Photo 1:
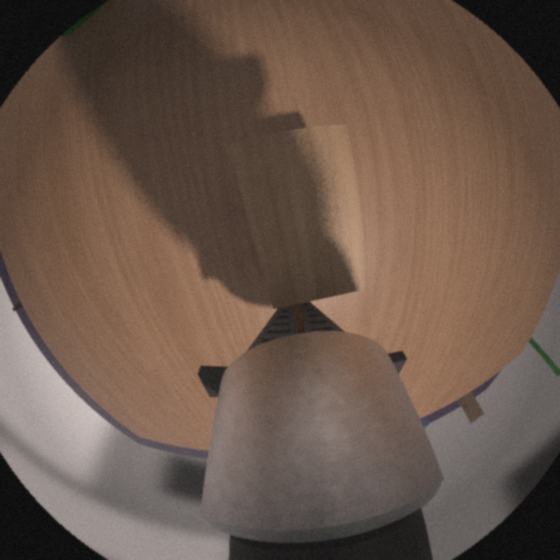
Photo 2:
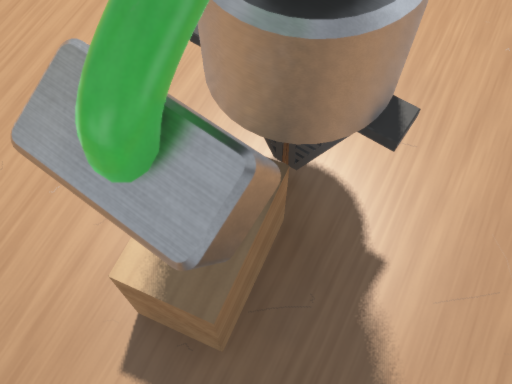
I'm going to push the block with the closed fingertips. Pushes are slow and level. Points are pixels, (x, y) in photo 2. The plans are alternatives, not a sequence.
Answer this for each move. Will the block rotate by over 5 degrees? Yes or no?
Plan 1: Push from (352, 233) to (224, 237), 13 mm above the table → Yes
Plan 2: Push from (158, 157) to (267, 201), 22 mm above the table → Yes
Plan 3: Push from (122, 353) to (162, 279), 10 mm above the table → Yes
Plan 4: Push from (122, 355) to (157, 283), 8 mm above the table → Yes
